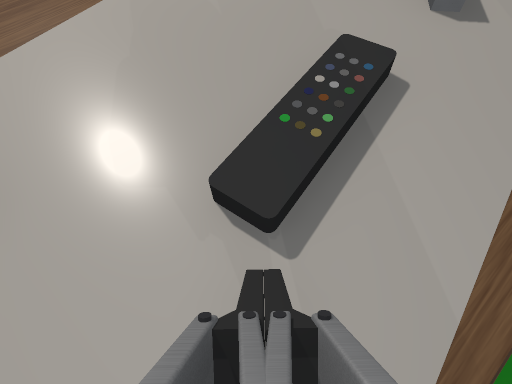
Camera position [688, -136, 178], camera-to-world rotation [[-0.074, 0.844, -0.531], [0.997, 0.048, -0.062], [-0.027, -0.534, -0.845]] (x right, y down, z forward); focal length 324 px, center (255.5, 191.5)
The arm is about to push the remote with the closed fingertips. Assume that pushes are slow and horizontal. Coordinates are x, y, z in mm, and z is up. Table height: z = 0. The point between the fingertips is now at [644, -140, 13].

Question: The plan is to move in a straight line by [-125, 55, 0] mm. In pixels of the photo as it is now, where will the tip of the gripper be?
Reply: [353, 116]

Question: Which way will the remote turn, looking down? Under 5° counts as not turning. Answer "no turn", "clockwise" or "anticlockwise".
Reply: no turn
